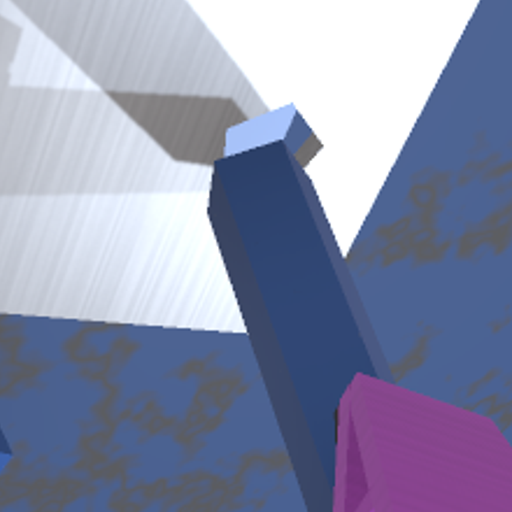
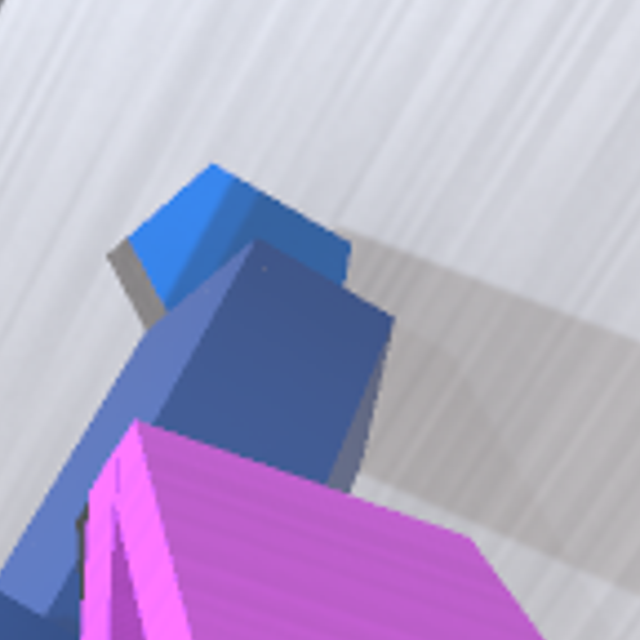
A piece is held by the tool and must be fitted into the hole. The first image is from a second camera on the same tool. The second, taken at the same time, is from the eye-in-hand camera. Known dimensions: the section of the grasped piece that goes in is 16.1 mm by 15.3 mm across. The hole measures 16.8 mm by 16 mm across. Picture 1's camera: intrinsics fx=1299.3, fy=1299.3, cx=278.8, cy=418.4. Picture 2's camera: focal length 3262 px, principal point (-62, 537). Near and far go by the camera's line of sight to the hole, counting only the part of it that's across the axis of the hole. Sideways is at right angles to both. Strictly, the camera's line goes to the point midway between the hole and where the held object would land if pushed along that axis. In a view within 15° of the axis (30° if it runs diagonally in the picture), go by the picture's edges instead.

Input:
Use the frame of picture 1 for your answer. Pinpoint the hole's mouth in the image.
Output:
(269, 152)
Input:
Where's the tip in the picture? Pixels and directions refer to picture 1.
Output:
(256, 183)
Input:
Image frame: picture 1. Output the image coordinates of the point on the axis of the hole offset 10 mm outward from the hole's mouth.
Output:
(292, 192)
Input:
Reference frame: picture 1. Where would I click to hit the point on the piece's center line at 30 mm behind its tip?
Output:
(314, 338)
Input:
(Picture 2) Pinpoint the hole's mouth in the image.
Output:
(233, 288)
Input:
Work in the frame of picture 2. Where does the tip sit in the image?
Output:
(273, 364)
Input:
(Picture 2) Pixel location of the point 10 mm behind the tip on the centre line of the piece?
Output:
(244, 422)
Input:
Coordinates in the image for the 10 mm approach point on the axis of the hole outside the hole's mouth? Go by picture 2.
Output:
(191, 353)
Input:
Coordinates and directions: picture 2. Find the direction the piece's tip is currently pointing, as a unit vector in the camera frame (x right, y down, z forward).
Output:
[0.26, -0.40, 0.88]
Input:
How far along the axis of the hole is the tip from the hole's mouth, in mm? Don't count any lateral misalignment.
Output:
7.6 mm
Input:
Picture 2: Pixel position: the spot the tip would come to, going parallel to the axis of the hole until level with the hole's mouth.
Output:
(303, 313)
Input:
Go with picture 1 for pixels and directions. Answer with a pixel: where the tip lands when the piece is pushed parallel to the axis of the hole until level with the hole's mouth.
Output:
(239, 153)
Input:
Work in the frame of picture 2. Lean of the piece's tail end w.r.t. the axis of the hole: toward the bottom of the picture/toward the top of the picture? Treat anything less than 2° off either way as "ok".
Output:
up
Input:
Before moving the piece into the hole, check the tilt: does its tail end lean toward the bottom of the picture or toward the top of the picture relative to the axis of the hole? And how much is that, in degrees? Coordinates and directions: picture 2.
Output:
up, 5°
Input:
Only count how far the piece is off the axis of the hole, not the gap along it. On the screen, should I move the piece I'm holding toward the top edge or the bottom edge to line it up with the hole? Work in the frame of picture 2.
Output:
top
